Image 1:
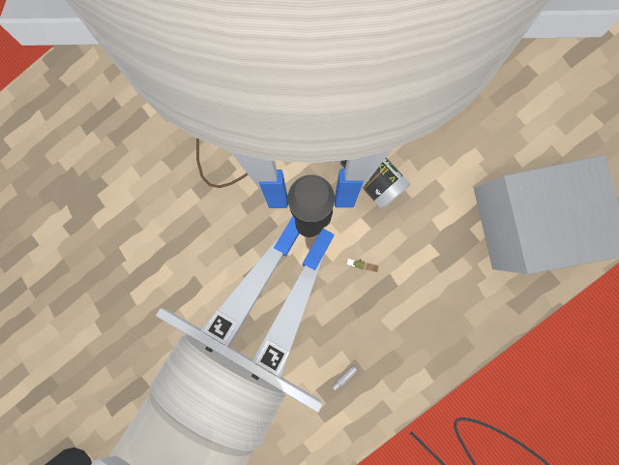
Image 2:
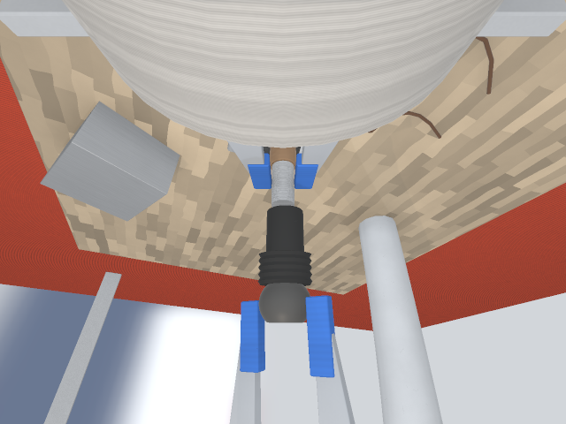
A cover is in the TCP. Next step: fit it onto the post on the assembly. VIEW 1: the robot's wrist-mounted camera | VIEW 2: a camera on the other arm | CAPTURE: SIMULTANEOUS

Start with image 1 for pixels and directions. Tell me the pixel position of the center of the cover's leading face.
(309, 223)

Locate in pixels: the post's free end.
(314, 220)

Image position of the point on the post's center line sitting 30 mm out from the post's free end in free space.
(314, 209)

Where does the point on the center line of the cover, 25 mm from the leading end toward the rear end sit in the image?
(310, 212)

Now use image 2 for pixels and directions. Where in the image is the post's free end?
(282, 205)

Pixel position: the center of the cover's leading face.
(285, 211)

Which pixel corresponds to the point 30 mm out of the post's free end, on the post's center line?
(282, 253)

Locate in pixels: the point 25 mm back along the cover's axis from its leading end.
(285, 254)

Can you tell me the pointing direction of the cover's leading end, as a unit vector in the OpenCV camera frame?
[0.00, -0.93, 0.36]

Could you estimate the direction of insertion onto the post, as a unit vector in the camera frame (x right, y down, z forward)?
[0.00, -0.91, 0.42]

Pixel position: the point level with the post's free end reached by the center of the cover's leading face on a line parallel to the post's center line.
(284, 201)

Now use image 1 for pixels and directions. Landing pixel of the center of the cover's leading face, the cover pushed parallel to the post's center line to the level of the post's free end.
(309, 225)

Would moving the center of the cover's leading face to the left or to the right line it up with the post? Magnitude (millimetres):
3.6 mm right

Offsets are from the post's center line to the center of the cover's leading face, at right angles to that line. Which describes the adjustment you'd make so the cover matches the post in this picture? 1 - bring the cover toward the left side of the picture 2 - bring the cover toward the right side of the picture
2

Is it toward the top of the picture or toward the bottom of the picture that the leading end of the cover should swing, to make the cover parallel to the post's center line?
up

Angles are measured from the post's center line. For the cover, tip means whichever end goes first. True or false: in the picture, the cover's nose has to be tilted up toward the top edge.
True

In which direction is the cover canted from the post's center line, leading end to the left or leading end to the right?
left

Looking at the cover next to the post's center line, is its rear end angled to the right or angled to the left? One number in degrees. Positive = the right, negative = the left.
2

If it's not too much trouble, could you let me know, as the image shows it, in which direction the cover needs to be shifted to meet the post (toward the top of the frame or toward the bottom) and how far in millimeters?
Toward the top of the frame, 4.1 mm

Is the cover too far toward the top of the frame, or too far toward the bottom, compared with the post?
Too far toward the bottom

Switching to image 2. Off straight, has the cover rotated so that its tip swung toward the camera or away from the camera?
Toward the camera

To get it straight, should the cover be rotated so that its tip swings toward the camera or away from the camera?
Away from the camera
